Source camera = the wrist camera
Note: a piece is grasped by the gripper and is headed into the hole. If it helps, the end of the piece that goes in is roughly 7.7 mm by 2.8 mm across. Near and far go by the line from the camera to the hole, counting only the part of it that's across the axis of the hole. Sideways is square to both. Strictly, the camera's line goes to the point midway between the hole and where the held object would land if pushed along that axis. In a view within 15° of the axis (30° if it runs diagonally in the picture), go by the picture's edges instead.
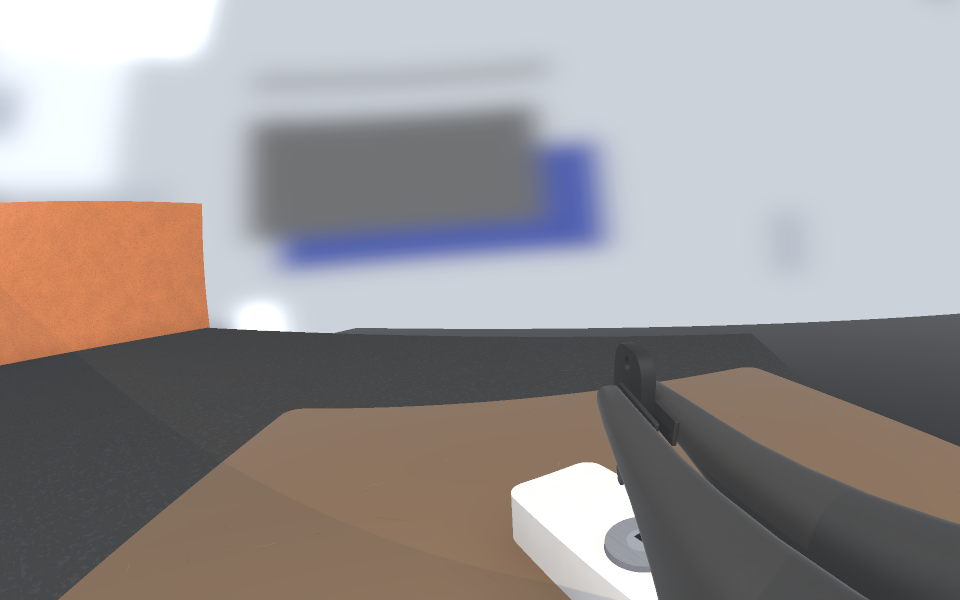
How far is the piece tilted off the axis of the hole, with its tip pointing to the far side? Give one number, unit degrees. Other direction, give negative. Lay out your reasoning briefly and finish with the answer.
Tip at (623, 482)
30 mm back along its center line: (632, 389)
If it were straight, that would be at (627, 387)
The difference has a component of 2.0 px to the near side
At about 1.17 px/mm, that's 2.0 / 1.17 = 1.7 mm
Its upper end leans asin(1.7 / 30) = 3° that way, so its tip points to the far side
Final answer: 3
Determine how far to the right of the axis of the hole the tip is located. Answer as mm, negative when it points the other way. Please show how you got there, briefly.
Tip at (623, 482), hole at (645, 539)
Gap along the axis ≈ 33.3 mm
Pushed straight in, it lands at (615, 563)
Its miss has a component of 26.3 px left
Scale that way ≈ 2.84 px/mm
Offset = 26.3 / 2.84 = 9.3 mm
Final answer: -9.3
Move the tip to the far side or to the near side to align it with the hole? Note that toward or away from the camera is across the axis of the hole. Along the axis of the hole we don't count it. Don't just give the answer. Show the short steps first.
Tip at (623, 482), hole at (645, 539)
Gap along the axis ≈ 33.3 mm
Pushed straight in, it lands at (615, 563)
Its miss has a component of 25.3 px to the near side
Scale that way ≈ 1.82 px/mm
Offset = 25.3 / 1.82 = 13.9 mm
Final answer: far side
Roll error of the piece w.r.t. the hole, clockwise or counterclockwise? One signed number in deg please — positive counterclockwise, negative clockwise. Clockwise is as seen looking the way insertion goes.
-26
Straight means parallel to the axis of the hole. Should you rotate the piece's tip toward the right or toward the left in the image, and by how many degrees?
Toward the right, 3°
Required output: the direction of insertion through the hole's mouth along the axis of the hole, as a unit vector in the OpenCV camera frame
[0.07, 0.99, 0.08]
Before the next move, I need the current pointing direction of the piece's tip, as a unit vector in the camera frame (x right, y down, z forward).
[0.05, 0.99, 0.15]
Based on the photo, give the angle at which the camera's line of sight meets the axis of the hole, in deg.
51
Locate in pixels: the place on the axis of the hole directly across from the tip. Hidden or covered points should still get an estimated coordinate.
(654, 461)
